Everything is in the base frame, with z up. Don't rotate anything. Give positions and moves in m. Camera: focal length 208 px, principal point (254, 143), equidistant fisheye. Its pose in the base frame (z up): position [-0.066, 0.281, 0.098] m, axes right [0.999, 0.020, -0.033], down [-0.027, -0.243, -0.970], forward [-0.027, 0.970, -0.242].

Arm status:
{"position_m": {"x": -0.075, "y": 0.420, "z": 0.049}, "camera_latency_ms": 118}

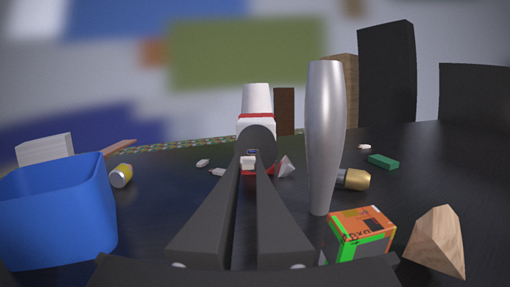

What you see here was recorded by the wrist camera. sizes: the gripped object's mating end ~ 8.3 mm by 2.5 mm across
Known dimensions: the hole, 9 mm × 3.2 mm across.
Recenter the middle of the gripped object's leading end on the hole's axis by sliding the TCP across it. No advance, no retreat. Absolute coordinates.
{"x": -0.071, "y": 0.420, "z": 0.053}

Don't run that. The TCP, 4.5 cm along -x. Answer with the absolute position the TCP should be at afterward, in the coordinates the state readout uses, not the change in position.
{"x": -0.120, "y": 0.420, "z": 0.049}
